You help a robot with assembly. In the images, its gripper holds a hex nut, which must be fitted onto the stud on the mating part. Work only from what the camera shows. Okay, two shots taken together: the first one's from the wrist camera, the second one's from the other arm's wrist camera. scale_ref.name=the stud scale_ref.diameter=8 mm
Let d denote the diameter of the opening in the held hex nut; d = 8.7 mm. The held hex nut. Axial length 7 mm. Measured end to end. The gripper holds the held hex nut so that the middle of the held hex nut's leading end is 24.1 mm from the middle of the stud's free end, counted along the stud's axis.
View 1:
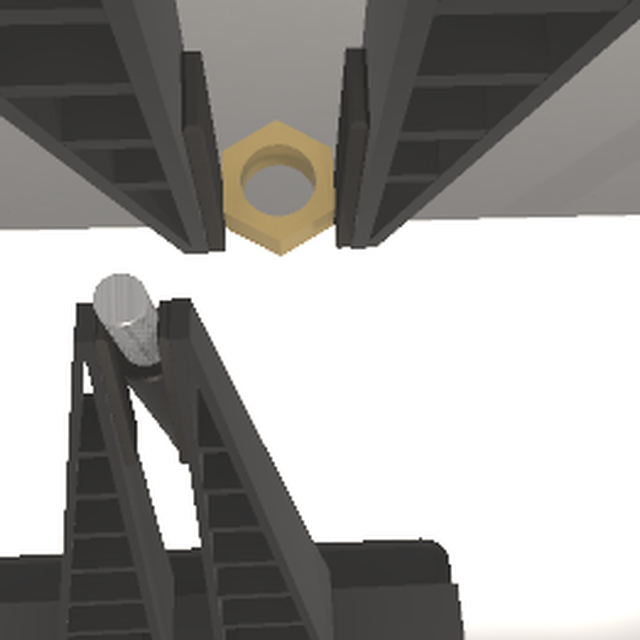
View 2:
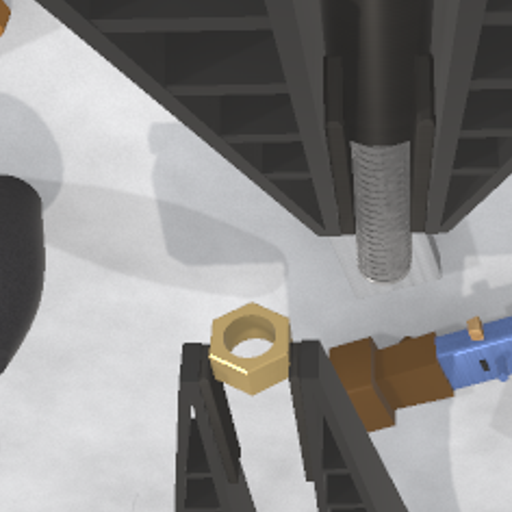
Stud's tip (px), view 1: [120, 298]
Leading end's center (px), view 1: [279, 199]
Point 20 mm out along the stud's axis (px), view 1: [96, 258]
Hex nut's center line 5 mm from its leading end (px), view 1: [278, 185]
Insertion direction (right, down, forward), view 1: [-0.04, 0.20, 0.98]
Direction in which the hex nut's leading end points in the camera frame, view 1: [-0.04, 0.19, 0.98]
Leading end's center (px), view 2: [249, 336]
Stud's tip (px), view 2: [384, 265]
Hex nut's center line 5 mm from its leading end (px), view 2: [253, 353]
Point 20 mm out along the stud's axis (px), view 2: [386, 345]
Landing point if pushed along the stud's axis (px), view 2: [229, 240]
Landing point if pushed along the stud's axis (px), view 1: [281, 255]
